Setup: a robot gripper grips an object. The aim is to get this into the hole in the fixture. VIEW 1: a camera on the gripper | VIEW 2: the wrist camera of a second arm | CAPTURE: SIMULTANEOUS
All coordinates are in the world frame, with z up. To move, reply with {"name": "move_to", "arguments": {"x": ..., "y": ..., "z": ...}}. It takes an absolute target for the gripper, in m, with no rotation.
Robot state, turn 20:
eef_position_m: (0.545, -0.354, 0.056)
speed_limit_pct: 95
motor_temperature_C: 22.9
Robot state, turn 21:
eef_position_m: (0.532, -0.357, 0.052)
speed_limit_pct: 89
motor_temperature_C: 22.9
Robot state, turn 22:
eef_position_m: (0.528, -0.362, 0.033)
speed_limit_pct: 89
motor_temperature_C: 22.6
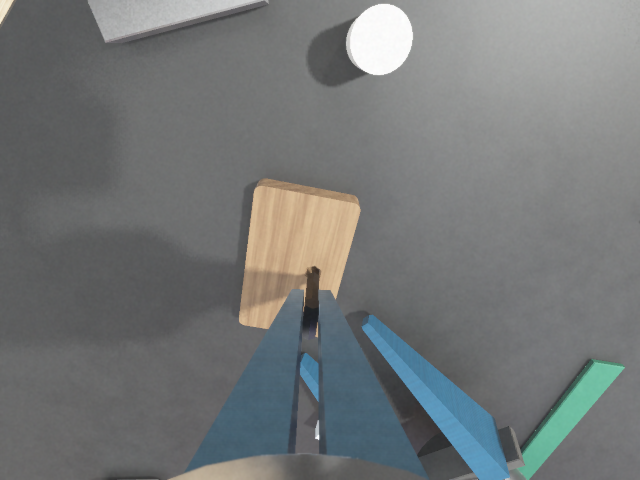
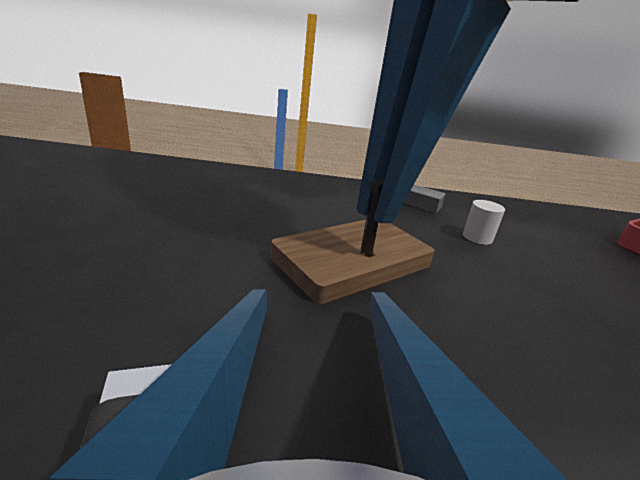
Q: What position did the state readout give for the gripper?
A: (0.528, -0.362, 0.033)

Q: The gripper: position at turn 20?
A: (0.545, -0.354, 0.056)

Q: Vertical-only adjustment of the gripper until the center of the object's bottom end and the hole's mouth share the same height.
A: {"name": "move_to", "arguments": {"x": 0.528, "y": -0.362, "z": 0.031}}

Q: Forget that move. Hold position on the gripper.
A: {"name": "move_to", "arguments": {"x": 0.528, "y": -0.362, "z": 0.033}}
